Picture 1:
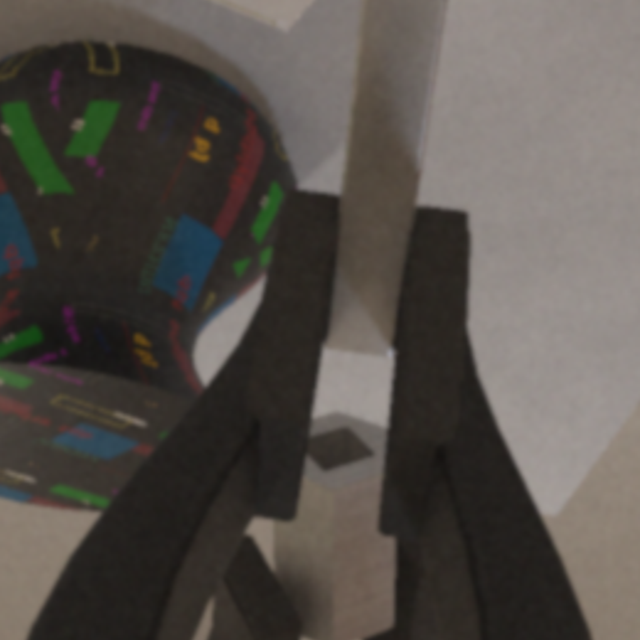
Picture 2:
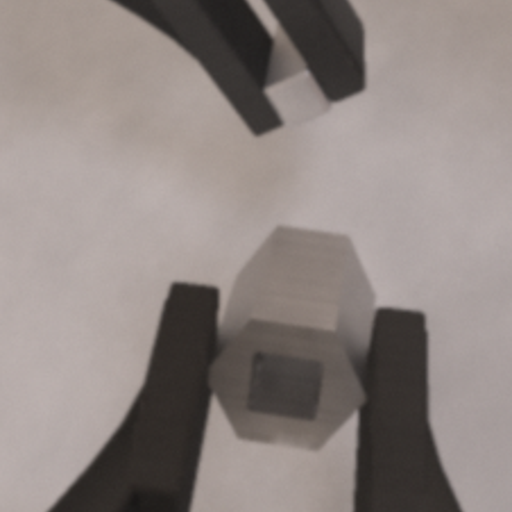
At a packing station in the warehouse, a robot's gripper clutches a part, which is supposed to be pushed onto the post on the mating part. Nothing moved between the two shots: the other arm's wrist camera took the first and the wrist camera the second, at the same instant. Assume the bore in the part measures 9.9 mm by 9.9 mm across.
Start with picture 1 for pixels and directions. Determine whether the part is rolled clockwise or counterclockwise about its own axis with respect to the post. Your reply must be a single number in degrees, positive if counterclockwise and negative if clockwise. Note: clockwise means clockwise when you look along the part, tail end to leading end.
-34
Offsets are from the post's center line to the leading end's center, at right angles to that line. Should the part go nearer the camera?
Yes
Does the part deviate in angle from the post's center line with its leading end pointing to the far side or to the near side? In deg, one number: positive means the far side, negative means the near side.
13
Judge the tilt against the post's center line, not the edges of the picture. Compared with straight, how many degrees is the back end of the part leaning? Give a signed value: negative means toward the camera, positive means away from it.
-13°
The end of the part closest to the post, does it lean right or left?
It leans left.
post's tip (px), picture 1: (361, 335)
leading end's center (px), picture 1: (335, 448)
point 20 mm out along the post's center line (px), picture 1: (347, 436)
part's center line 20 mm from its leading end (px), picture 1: (335, 549)
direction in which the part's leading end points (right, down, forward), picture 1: [0.00, -0.94, -0.34]
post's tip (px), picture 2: (297, 103)
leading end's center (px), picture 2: (306, 284)
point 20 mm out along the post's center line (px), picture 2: (287, 167)
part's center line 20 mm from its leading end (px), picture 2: (293, 346)
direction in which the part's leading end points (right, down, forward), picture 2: [0.13, -0.45, 0.89]
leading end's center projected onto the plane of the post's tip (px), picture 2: (320, 157)
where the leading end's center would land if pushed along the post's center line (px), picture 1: (356, 277)
